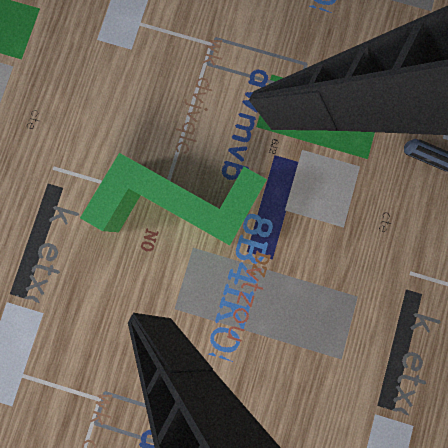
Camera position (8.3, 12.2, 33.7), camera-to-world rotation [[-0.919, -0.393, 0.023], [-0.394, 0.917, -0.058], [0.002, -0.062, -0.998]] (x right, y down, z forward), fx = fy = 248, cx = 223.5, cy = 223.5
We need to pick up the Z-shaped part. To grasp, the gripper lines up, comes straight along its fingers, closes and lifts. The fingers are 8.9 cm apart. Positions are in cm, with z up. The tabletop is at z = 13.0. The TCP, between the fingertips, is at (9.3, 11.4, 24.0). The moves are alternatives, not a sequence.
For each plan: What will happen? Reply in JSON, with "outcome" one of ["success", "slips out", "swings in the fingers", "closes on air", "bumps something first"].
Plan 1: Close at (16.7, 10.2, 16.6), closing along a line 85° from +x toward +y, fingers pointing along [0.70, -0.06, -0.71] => {"outcome": "closes on air"}
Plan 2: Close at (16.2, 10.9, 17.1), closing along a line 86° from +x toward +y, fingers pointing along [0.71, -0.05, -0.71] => {"outcome": "closes on air"}
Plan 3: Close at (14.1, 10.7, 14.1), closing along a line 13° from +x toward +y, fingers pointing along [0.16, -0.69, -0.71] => {"outcome": "bumps something first"}
